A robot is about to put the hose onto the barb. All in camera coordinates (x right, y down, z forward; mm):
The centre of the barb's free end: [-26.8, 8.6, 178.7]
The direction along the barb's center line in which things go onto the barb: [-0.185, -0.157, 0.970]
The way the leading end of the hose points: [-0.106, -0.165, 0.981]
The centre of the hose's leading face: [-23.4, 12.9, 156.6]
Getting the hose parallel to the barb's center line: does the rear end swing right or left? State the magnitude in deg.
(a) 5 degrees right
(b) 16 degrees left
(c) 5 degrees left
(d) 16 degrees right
a
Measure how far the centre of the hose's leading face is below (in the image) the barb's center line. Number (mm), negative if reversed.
0.7
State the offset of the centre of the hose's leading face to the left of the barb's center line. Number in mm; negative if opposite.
0.8
